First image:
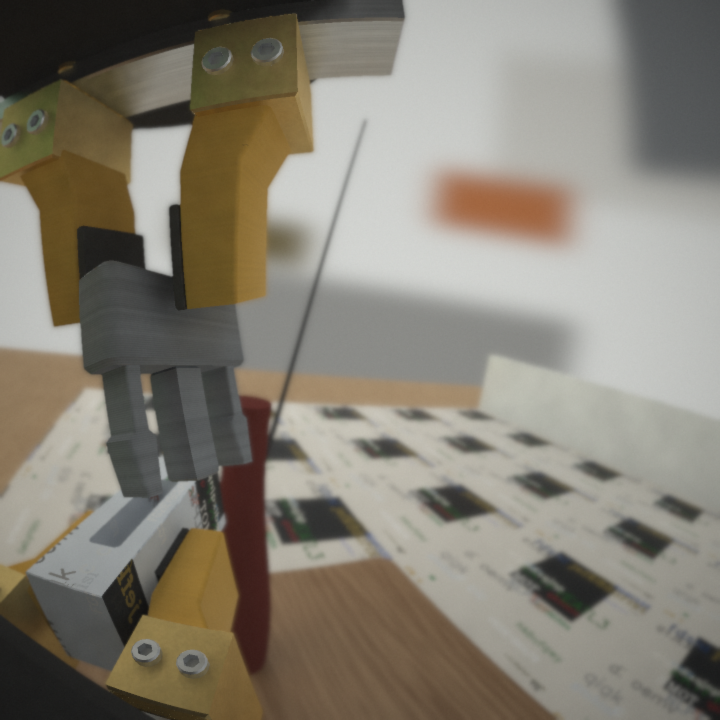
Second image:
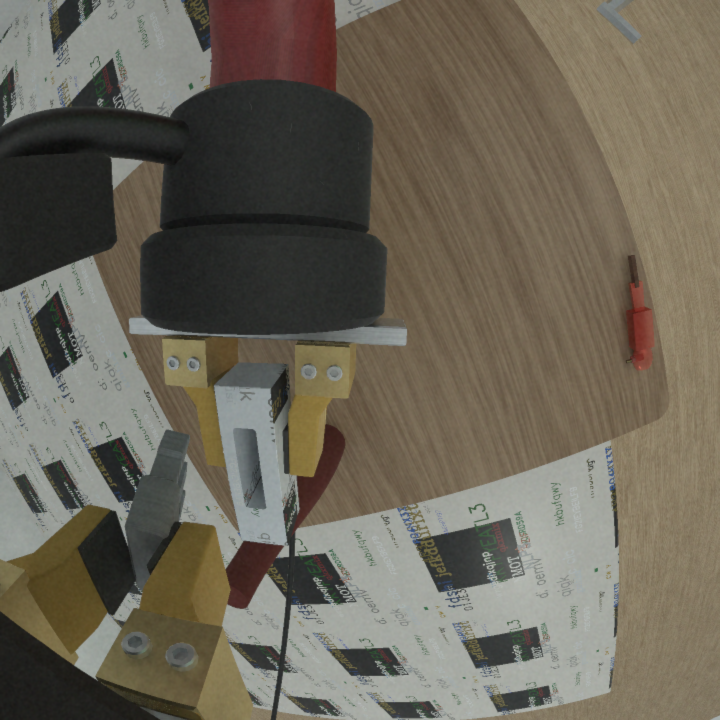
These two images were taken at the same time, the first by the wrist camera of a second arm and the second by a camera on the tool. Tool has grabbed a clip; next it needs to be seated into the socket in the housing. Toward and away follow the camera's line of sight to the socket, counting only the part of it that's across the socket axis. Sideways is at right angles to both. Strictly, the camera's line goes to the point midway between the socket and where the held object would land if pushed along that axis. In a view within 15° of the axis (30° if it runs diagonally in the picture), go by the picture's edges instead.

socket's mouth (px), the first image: (138, 508)
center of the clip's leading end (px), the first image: (194, 478)
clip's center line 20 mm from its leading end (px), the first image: (174, 374)
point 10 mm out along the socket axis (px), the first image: (130, 469)
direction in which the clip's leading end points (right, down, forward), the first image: [0.20, 0.98, -0.08]
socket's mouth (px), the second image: (249, 471)
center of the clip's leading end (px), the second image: (175, 465)
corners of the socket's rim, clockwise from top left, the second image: (232, 427), (255, 429), (266, 509), (245, 507)
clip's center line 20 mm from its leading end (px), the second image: (162, 514)
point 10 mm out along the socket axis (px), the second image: (240, 488)
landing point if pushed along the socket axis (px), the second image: (192, 444)
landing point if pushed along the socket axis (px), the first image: (204, 537)
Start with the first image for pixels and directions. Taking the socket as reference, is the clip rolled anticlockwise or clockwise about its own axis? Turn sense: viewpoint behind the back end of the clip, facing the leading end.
clockwise
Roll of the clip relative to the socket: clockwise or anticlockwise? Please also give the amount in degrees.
19° clockwise
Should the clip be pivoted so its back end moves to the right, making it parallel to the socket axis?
yes
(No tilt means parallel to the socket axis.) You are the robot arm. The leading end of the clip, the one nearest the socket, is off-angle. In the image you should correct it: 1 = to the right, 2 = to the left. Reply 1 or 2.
2
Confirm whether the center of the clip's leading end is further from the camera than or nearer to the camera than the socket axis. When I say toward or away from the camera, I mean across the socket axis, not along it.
nearer
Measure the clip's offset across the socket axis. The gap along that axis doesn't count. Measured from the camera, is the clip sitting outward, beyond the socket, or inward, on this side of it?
Inward
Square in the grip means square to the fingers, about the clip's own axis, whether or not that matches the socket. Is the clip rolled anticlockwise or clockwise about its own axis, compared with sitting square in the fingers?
clockwise
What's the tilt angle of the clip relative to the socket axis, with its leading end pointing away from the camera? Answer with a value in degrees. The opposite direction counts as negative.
-17
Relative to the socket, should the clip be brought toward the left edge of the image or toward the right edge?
It should be brought toward the left edge.
